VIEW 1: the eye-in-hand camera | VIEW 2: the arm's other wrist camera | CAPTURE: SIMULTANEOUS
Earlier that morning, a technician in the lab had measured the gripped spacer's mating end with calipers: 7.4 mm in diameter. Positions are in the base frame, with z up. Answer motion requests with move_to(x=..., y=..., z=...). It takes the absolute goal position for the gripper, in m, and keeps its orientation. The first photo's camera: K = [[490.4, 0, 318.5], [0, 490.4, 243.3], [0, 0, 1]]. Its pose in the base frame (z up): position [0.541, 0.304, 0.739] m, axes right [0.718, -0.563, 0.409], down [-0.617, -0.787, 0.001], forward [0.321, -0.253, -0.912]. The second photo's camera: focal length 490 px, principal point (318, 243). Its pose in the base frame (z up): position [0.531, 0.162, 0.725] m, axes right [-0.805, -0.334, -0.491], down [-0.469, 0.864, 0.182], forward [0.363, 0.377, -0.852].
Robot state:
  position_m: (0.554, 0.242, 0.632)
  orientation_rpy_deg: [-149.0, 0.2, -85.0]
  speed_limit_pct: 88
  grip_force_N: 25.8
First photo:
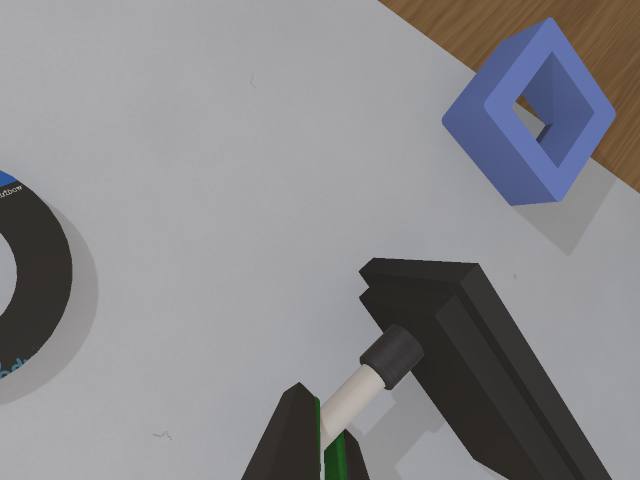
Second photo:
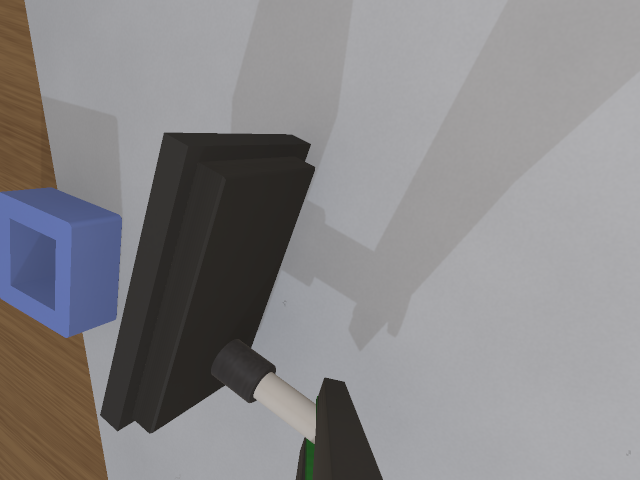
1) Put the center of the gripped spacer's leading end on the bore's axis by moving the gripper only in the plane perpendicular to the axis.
move_to(x=0.554, y=0.242, z=0.632)
